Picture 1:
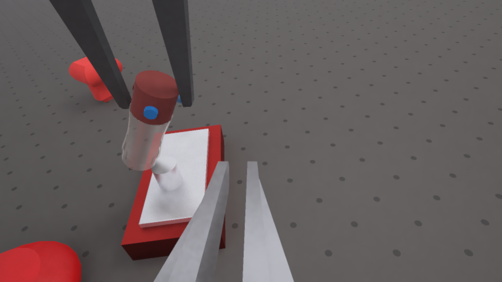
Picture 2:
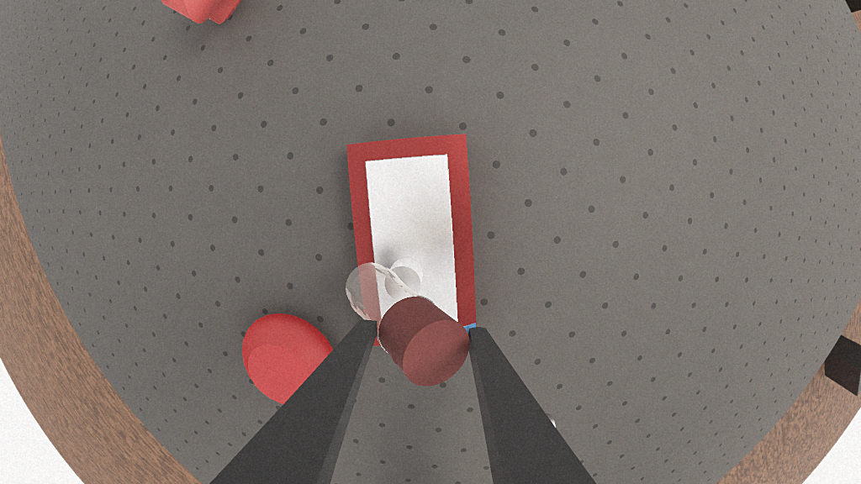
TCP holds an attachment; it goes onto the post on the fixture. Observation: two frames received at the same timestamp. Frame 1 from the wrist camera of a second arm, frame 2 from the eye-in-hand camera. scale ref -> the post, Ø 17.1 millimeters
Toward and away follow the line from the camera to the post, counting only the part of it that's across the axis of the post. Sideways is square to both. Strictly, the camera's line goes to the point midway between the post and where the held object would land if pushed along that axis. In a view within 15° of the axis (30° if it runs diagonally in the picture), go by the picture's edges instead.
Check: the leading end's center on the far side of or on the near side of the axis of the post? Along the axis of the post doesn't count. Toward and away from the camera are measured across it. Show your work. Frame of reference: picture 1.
Picture 1: leading end at [139, 157], post at [163, 164]
Picture 2: leading end at [368, 285], post at [402, 283]
Let g be the gap along the axis, d the offset away from picture 1's camera, and s the offset to the right in picture 1
s ≈ -12.0 mm
In picture 1 it looks 10.6 mm out along the axis: 0.77 g + 0.64 d + 0.03 s = 10.6
In picture 2 it looks 6.2 mm out along the axis: 0.31 g - 0.6 d - 0.74 s = 6.2
Solving: g = 7.4 mm, d = 8.3 mm
=> Far side

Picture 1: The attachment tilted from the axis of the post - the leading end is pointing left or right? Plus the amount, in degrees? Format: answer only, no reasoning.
24° left

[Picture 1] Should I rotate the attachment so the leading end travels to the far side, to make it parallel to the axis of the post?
No

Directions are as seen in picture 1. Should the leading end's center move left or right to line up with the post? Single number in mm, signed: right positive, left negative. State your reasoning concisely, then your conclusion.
Leading end at [139, 157], post at [163, 164]
Gap along the axis ≈ 7.3 mm
Pushed straight on, it lands at [143, 165]
Its miss has a component of 18.7 px left
Scale that way ≈ 1.55 px/mm
Offset = 18.7 / 1.55 = 12.1 mm
=> 12.1
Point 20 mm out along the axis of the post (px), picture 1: [154, 142]
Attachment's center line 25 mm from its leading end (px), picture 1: [146, 132]
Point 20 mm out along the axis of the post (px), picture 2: [397, 298]
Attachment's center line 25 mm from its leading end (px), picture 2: [389, 306]
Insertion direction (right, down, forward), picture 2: [0.03, -0.17, 0.98]
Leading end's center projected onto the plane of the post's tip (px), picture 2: [371, 281]

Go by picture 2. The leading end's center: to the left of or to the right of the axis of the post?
Left
